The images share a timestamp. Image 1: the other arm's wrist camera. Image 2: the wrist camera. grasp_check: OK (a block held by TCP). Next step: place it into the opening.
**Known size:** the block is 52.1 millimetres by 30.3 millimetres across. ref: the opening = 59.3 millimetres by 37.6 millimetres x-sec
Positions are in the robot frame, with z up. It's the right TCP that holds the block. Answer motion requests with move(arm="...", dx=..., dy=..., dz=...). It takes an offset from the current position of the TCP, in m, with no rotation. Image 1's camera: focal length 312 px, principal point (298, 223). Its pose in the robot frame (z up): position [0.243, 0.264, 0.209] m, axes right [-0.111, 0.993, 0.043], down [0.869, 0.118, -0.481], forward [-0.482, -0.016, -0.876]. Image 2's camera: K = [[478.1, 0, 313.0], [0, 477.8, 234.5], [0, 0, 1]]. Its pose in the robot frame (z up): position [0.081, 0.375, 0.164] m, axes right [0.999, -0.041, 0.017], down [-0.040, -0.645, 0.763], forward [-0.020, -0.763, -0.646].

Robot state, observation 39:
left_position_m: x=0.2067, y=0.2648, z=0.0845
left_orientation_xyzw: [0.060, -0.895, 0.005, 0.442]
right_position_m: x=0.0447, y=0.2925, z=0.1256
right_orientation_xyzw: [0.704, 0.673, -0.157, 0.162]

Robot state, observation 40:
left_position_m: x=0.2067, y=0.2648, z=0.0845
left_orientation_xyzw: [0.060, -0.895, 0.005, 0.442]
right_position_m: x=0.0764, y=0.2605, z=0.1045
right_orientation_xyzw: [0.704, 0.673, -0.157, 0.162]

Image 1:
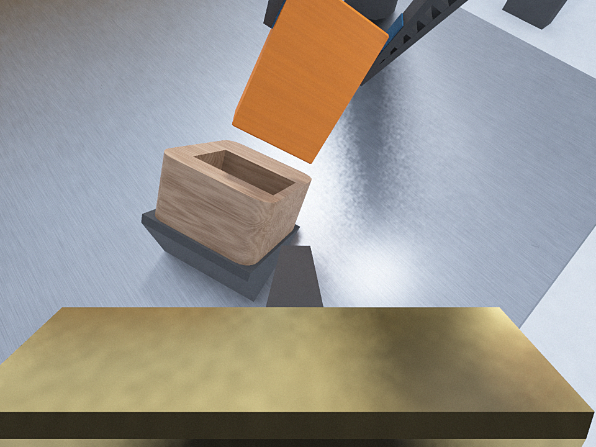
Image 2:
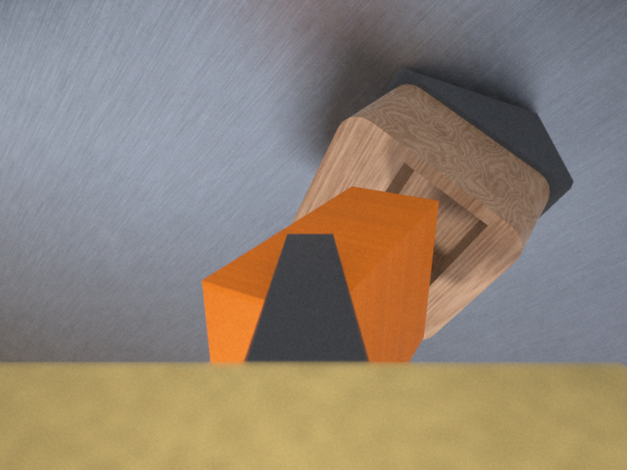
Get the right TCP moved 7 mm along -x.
move(arm="right", dx=-0.0070, dy=0.0000, dz=0.0000)

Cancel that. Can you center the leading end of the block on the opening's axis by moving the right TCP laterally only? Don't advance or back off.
move(arm="right", dx=-0.0042, dy=-0.0099, dz=-0.0002)
